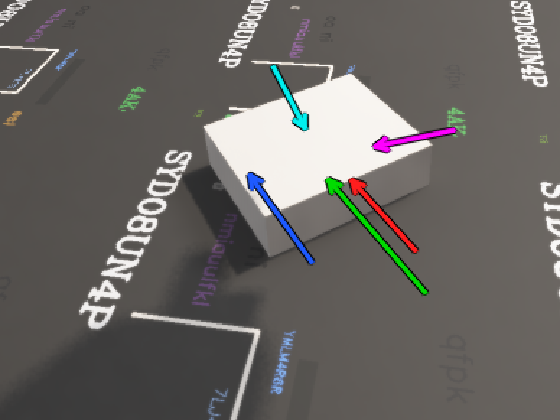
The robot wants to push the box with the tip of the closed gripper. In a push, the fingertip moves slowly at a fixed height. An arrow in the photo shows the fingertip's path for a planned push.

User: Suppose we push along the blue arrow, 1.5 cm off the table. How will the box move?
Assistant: It slides, and turns clockwise by about 30° (seen from above).
